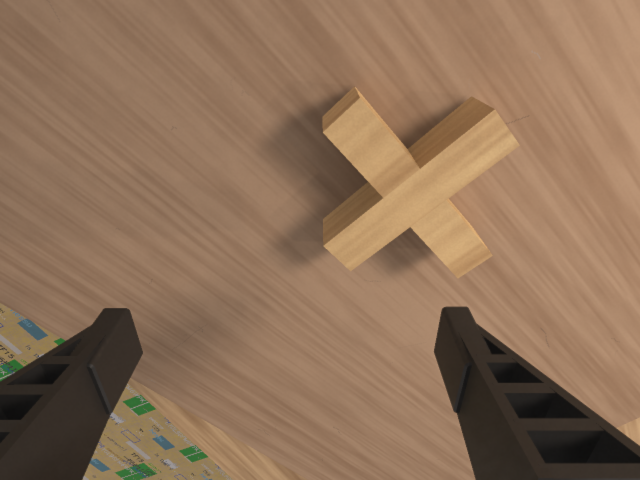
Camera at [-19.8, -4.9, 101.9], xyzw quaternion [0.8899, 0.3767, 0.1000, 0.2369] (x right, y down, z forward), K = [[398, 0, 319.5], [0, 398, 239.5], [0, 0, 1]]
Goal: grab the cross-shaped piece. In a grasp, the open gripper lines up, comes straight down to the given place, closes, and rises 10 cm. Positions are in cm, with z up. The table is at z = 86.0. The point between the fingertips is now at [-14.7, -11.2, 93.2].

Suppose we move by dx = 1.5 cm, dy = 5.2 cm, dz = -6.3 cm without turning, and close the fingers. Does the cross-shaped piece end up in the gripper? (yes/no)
yes
